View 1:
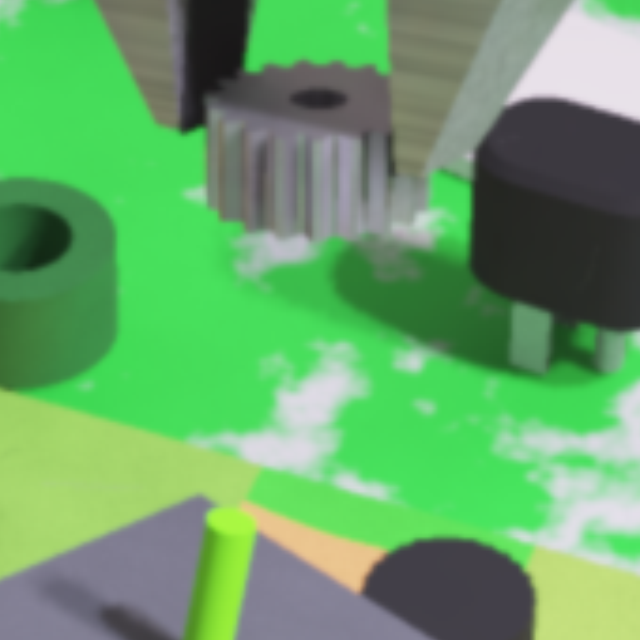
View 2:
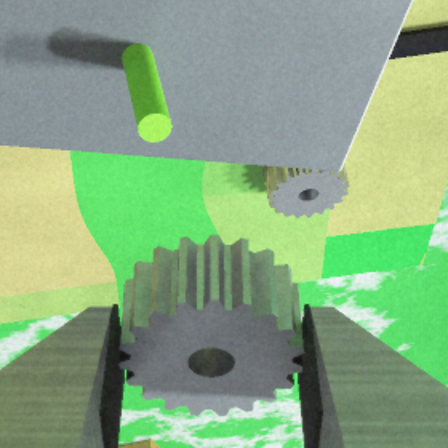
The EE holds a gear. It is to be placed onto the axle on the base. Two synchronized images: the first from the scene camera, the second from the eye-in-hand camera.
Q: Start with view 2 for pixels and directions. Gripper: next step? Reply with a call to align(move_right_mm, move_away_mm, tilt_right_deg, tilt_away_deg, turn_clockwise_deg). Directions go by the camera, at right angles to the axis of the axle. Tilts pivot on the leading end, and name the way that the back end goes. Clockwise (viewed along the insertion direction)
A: align(-2.2, 1.3, 11, 2, 0)
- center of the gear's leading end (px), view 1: [317, 198]
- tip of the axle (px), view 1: [231, 521]
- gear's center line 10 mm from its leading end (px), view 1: [318, 121]
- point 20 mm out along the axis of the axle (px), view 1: [258, 387]
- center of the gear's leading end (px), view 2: [211, 298]
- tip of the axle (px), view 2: [154, 128]
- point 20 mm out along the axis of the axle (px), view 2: [171, 196]
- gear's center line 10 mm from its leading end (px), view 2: [211, 347]
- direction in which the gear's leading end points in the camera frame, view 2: [0.00, -0.78, 0.63]
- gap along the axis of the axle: 47 mm
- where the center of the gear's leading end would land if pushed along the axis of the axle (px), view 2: [164, 119]
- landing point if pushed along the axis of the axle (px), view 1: [251, 522]
